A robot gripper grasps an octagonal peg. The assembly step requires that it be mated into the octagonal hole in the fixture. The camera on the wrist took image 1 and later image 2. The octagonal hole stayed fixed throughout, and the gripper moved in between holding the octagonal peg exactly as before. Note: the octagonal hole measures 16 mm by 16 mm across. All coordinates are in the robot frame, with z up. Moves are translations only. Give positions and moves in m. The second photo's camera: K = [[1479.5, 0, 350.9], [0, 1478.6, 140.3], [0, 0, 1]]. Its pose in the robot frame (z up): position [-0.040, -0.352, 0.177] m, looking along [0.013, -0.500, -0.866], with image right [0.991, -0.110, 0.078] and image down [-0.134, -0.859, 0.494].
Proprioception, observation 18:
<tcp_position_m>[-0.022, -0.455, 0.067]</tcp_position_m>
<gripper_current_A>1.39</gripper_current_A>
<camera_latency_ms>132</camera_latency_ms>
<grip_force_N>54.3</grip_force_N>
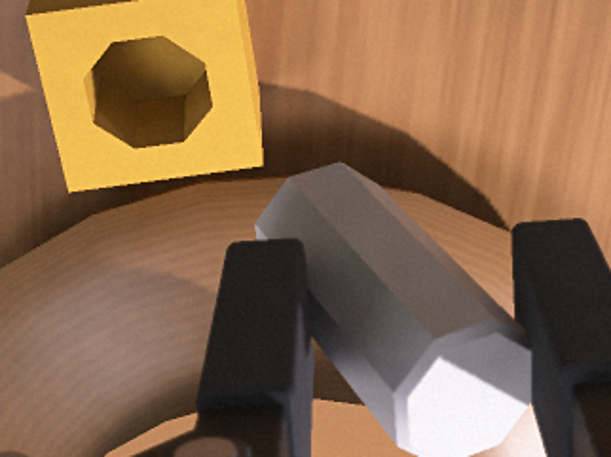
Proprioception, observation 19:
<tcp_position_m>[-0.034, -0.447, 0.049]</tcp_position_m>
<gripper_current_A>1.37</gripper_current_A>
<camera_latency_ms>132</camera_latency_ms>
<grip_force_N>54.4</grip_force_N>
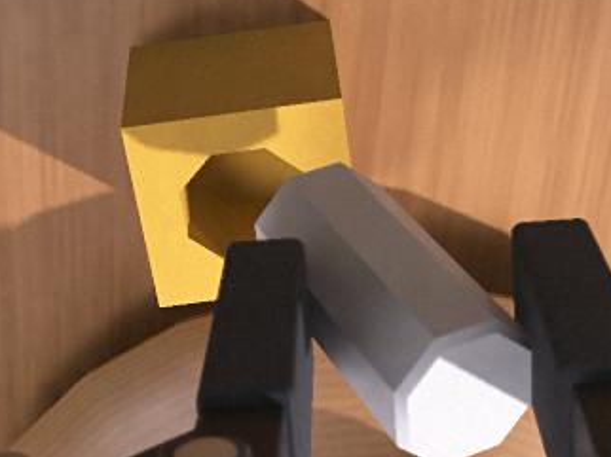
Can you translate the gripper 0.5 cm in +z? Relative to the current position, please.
[0.000, 0.000, 0.005]
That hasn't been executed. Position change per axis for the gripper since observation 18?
[-0.012, 0.008, -0.018]
